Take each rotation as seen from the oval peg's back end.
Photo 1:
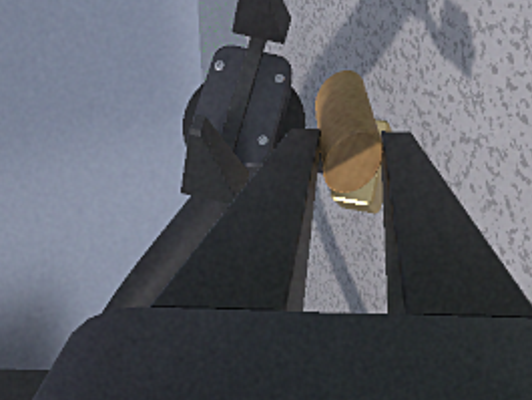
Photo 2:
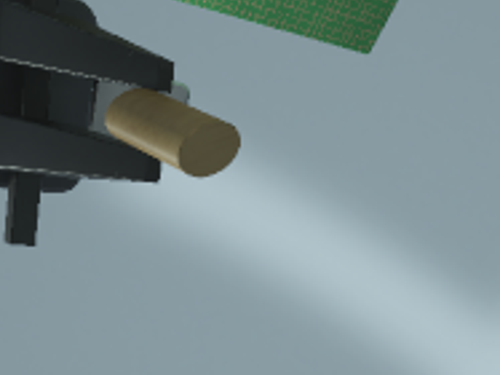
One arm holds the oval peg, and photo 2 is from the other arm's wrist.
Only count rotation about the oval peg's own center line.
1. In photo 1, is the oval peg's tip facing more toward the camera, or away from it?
Away

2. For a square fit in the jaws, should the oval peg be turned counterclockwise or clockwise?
Counterclockwise
